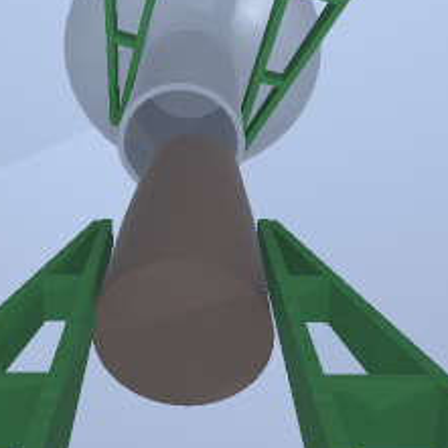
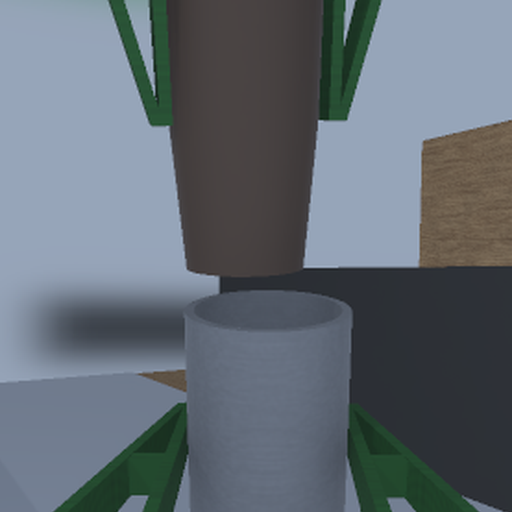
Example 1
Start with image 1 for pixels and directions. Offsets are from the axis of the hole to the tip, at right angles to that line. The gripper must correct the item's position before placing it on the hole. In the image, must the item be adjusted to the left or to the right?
To the left
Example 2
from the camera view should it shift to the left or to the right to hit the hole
to the left
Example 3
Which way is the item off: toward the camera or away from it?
Away from the camera, 4.1 mm.
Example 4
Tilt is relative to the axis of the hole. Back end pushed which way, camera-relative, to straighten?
Toward the camera.
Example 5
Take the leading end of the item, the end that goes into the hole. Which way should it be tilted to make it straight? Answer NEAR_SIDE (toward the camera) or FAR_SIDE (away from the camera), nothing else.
FAR_SIDE
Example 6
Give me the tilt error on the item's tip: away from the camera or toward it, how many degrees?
Toward the camera, 2°
